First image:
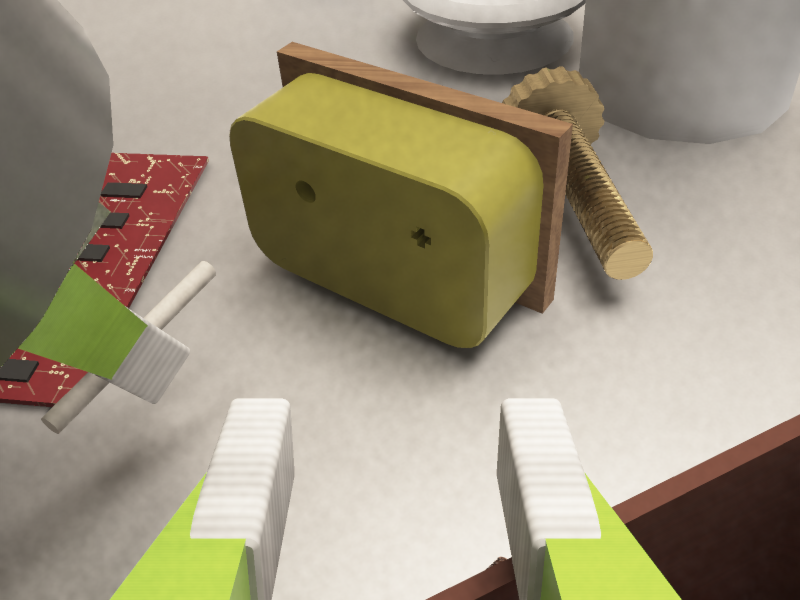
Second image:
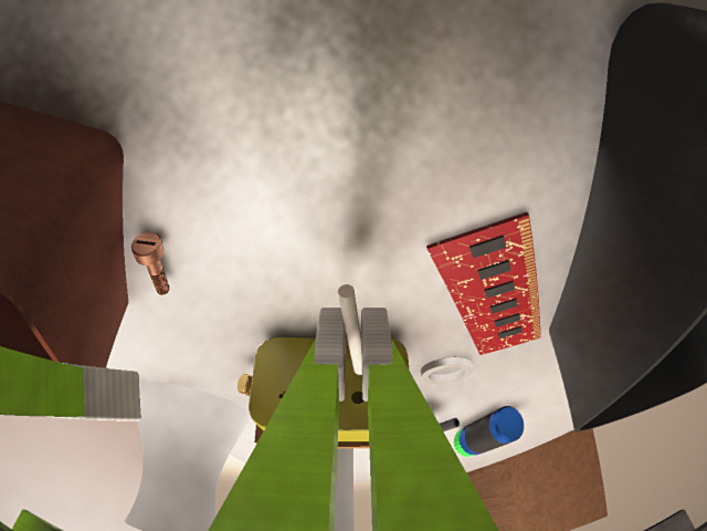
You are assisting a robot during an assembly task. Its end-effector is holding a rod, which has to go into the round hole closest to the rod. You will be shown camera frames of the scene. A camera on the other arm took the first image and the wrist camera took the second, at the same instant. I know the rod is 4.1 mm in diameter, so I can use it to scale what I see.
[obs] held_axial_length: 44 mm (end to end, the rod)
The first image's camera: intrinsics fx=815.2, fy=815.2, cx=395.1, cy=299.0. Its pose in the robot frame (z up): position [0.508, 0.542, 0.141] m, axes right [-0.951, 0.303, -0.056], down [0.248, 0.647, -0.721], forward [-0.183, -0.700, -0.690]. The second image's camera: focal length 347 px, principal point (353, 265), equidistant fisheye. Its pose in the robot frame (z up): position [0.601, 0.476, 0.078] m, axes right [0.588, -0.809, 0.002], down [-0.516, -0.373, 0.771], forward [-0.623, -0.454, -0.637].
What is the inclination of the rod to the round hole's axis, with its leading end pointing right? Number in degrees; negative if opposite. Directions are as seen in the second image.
4.1

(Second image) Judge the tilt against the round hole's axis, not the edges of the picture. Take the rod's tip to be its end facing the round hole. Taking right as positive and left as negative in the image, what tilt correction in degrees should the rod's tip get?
-4.1°

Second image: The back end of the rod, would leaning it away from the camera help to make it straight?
No
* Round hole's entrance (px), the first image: (305, 191)
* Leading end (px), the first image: (208, 268)
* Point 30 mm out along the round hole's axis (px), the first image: (212, 267)
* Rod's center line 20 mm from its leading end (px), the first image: (141, 334)
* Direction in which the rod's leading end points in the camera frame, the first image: [0.51, -0.66, 0.56]
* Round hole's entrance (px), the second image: (358, 397)
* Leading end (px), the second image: (360, 369)
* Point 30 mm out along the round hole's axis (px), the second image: (357, 371)
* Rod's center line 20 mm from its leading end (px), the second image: (354, 340)
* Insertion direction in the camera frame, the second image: [0.02, 0.64, 0.77]
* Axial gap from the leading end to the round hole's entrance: 30 mm
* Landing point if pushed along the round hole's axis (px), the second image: (360, 396)
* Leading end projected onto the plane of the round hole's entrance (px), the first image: (302, 192)

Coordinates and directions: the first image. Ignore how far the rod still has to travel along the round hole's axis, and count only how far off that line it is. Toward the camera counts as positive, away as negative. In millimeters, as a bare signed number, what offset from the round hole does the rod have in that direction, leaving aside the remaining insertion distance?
-1
